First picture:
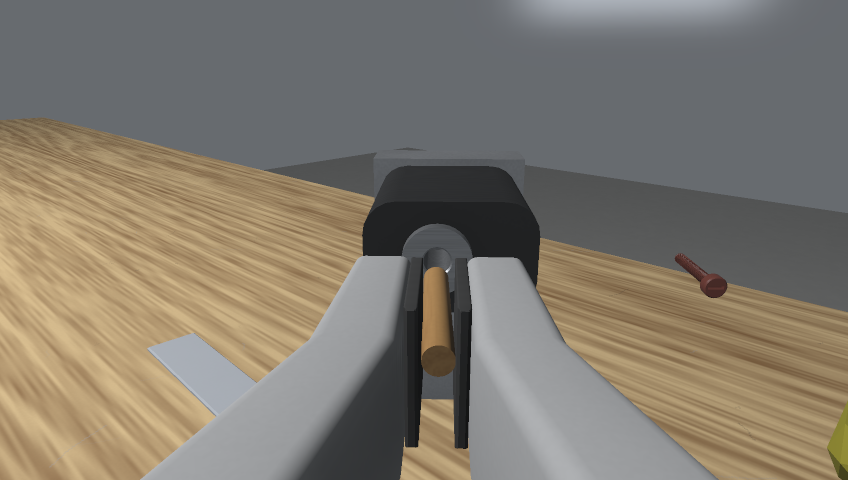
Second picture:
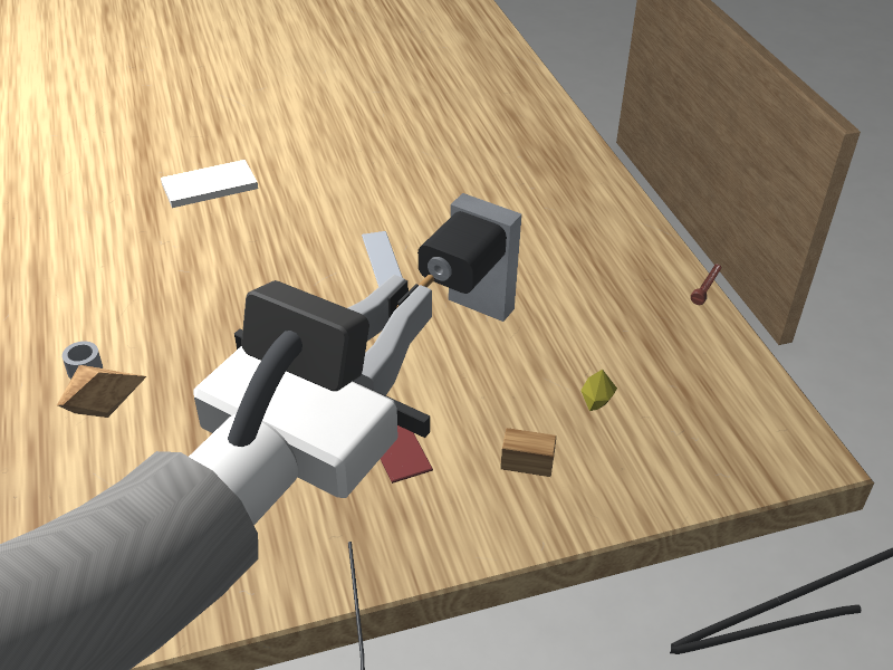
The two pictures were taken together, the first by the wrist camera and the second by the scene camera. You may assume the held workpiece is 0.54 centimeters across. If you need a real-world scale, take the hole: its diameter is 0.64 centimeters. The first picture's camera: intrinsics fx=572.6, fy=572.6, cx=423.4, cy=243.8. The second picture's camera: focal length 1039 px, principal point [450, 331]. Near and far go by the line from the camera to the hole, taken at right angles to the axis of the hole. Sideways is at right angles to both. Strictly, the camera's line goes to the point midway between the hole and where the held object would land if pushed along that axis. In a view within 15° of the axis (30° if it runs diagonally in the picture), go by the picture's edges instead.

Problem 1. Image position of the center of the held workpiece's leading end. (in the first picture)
[436, 278]

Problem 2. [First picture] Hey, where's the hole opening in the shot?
[437, 261]

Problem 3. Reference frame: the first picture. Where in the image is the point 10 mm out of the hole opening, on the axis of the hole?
[436, 277]

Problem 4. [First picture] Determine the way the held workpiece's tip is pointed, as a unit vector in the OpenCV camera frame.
[0.01, -0.28, 0.96]

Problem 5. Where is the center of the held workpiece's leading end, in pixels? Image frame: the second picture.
[430, 278]

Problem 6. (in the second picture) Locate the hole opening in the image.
[438, 269]

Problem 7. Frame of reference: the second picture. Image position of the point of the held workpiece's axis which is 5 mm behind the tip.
[426, 282]

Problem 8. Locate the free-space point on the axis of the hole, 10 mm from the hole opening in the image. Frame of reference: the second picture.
[430, 278]

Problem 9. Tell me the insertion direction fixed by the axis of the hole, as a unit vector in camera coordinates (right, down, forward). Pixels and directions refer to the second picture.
[0.51, -0.57, 0.64]

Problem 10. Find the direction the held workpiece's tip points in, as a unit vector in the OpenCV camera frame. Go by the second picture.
[0.50, -0.55, 0.68]

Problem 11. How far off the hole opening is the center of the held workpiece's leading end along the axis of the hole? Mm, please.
9.0 mm

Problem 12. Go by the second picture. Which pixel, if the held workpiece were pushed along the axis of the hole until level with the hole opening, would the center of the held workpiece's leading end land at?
[438, 270]

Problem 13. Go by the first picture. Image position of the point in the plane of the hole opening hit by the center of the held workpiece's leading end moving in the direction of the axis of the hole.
[436, 264]

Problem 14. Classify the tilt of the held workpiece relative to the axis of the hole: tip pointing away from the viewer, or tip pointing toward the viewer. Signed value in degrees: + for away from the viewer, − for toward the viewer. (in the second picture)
2

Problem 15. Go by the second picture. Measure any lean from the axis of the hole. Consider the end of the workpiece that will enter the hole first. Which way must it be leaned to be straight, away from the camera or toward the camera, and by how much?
Toward the camera, 2°

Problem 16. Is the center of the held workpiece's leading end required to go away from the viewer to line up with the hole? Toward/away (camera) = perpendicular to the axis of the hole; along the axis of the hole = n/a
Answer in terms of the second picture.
No
